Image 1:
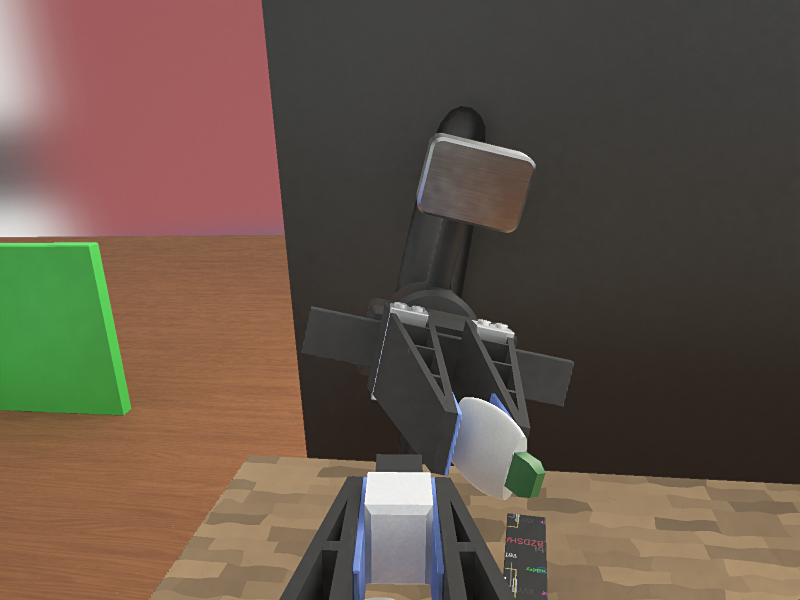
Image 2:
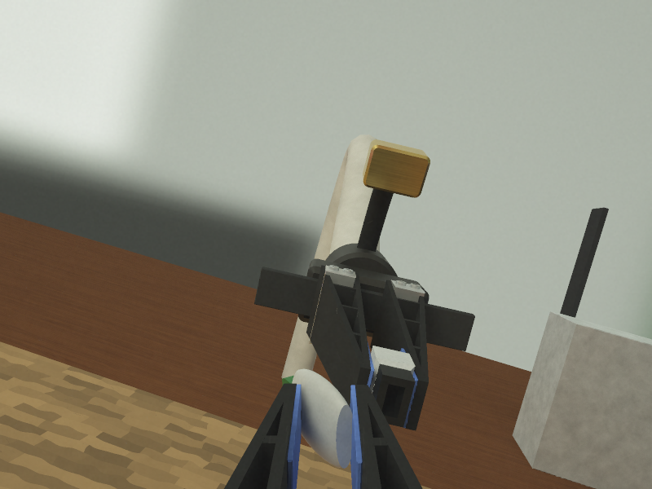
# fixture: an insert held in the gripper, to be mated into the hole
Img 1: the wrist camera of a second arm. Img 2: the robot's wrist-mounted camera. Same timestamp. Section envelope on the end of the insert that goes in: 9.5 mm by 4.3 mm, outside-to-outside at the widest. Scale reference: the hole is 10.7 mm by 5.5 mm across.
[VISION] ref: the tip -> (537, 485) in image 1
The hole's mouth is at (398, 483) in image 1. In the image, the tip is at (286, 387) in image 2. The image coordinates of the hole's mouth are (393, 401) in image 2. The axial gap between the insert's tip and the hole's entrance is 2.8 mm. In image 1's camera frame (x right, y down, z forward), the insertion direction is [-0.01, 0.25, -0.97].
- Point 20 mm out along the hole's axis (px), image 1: (399, 443)
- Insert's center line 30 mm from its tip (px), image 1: (461, 429)
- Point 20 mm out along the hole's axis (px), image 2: (402, 433)
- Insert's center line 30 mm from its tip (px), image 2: (340, 432)
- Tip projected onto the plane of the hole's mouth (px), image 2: (287, 383)
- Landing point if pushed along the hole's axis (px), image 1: (540, 492)

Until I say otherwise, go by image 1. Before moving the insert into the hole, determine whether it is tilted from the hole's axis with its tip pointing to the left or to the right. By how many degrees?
Right, 31°

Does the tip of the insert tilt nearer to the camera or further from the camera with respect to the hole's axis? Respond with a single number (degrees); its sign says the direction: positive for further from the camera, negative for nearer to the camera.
13

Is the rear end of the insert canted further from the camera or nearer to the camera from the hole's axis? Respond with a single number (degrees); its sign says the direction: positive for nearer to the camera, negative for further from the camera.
13

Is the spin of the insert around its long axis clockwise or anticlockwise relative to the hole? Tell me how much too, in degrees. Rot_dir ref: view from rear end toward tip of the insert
Anticlockwise, 14°

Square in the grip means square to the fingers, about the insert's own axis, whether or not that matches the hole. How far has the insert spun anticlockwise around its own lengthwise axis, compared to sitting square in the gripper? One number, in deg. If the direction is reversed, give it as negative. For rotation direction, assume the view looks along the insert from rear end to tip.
2

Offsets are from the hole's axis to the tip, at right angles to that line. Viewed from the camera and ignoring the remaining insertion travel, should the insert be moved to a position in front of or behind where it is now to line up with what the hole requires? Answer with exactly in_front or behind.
in_front

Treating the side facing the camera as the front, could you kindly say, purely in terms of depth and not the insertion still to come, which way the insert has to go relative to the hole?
Toward the front

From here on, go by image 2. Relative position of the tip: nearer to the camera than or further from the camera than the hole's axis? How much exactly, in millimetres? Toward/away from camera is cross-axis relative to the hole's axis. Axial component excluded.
Nearer, 7.4 mm

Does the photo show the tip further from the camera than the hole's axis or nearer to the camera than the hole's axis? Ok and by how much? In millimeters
Nearer, 7.4 mm
